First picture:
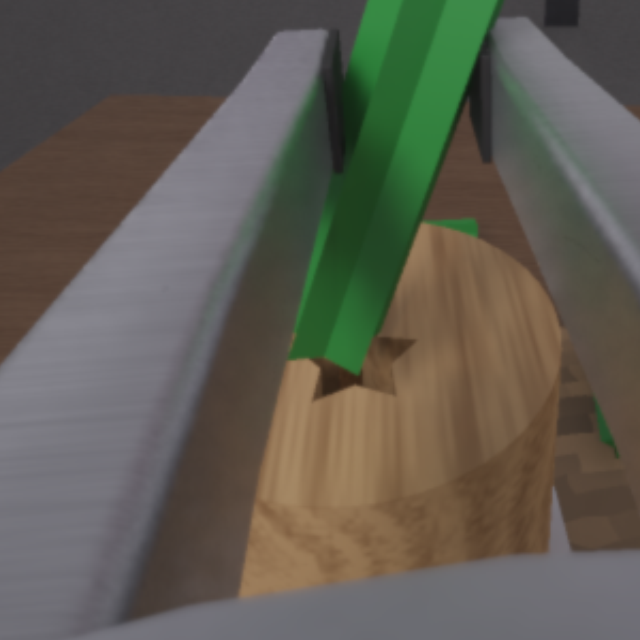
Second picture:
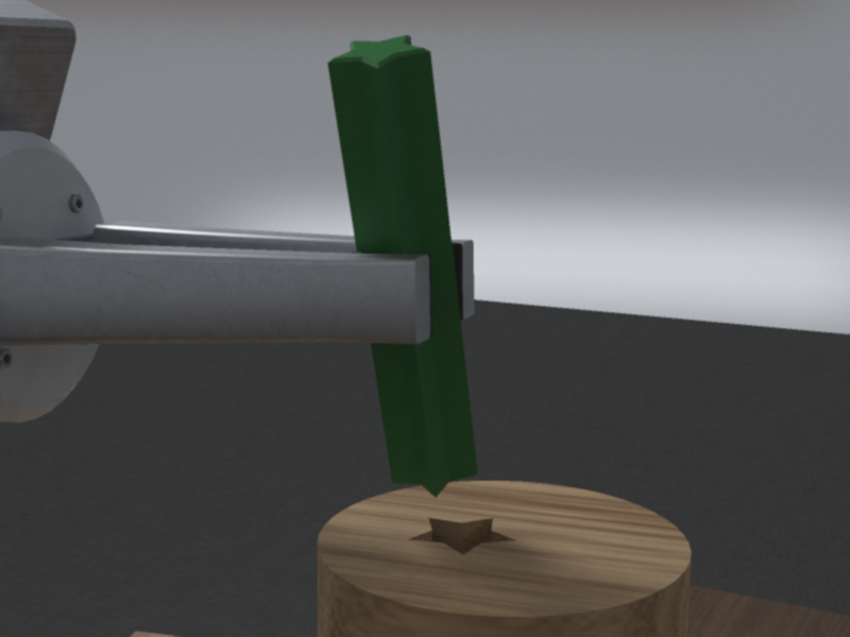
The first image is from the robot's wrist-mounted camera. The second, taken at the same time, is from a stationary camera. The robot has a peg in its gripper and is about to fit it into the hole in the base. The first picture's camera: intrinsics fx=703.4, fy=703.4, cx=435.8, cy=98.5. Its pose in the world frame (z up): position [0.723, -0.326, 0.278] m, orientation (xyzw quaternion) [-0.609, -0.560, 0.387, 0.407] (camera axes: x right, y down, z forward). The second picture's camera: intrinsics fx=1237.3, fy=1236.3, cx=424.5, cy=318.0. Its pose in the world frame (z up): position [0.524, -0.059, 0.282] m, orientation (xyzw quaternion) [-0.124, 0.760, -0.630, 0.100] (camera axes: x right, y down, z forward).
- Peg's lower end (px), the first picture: (325, 336)
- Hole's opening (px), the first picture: (356, 358)
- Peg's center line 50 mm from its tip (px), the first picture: (404, 106)
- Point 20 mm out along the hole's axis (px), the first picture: (350, 278)
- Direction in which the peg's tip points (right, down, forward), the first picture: [-0.32, 0.89, 0.34]
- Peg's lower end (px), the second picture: (435, 473)
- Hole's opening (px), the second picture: (461, 533)
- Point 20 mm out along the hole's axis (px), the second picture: (462, 455)
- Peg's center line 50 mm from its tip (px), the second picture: (411, 297)
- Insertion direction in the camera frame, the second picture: [0.00, 0.98, 0.19]
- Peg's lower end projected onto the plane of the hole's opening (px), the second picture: (434, 523)
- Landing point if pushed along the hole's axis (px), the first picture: (330, 390)

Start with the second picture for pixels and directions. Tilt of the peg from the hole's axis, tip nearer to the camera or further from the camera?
Further

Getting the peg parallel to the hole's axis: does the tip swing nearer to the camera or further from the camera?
Nearer

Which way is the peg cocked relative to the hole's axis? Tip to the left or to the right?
Right

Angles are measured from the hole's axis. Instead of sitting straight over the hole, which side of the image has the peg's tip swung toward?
Right

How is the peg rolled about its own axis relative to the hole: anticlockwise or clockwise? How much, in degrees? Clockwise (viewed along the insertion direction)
0.0°

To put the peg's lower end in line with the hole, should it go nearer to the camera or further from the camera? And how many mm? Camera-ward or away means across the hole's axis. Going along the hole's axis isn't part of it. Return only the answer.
Nearer, 7 mm

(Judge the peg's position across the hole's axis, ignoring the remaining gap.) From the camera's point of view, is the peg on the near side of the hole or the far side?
The far side.
